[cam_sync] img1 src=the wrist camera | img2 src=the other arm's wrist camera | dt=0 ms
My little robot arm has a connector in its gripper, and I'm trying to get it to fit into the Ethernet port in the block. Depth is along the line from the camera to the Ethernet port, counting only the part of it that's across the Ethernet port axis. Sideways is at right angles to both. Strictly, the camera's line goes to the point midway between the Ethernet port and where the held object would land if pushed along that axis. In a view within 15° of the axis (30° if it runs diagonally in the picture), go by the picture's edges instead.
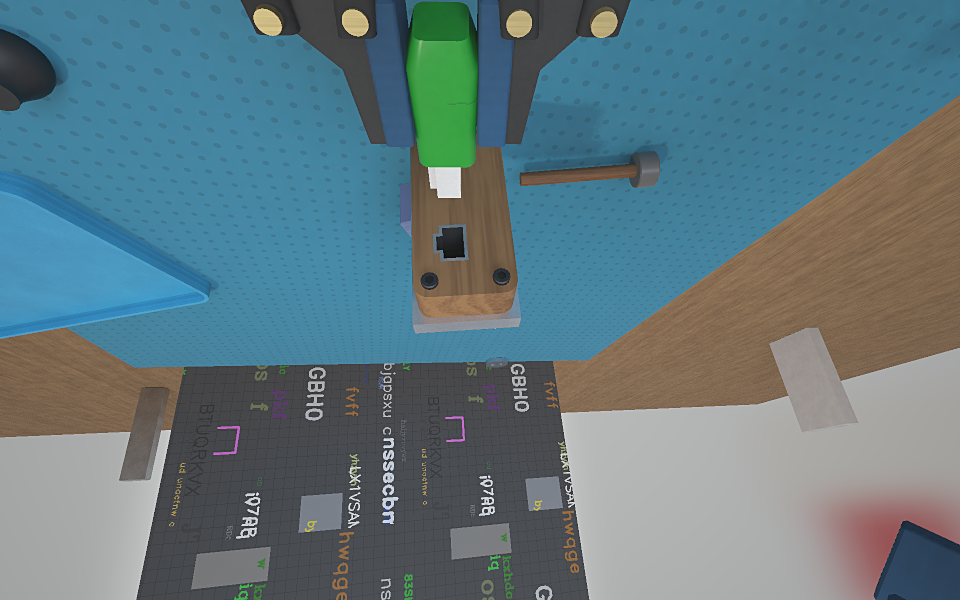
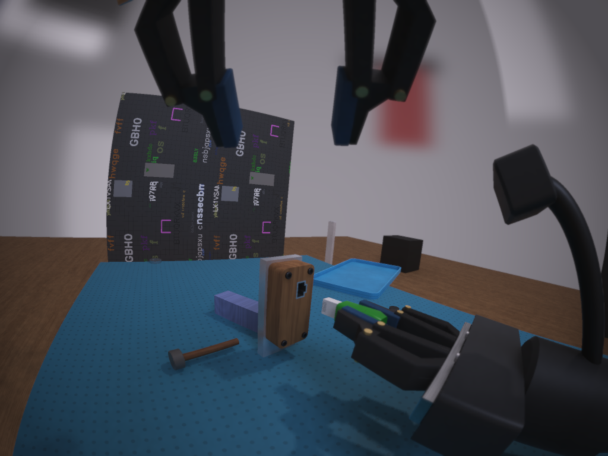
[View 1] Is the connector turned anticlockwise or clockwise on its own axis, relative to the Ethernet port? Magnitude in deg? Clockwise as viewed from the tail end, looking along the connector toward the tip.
Clockwise, 3 degrees
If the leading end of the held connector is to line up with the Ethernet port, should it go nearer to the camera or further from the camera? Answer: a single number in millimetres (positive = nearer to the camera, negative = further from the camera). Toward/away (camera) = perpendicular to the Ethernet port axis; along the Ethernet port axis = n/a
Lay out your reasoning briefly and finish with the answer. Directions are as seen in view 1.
View 1: tip at (449, 182), Ethernet port at (453, 242)
View 2: tip at (324, 305), Ethernet port at (300, 289)
Let g be the gap along the axis, d the offset away from view 1's camera, and s the offset to the right in view 1
s ≈ -0.1 mm
In view 1 it looks 17.6 mm out along the axis: 0.53 g + 0.85 d = 17.6
In view 2 it looks 21.2 mm out along the axis: 0.75 g + 0.3 d - 0.59 s = 21.2
Solving: g = 26.5 mm, d = 4.2 mm
Answer: 4.2
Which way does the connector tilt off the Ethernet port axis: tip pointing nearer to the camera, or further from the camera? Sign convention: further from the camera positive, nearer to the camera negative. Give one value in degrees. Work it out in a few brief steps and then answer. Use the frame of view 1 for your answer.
If it were straight, the connector would be seen about 40° from end-on
It's seen about 37° from end-on
Its tail end leans 40 - 37 = 3° nearer to the camera, so its tip points further from the camera
Answer: 3
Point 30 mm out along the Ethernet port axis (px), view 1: (450, 185)
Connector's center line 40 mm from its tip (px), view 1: (443, 62)
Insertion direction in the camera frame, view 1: [-0.02, 0.42, 0.91]
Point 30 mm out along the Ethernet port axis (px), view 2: (329, 301)
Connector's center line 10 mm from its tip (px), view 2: (335, 309)
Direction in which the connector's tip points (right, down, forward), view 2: [-0.70, -0.09, 0.71]
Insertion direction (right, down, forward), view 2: [-0.70, -0.13, 0.70]
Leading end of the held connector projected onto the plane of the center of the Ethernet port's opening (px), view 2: (300, 294)
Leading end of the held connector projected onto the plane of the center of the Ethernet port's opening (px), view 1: (452, 232)
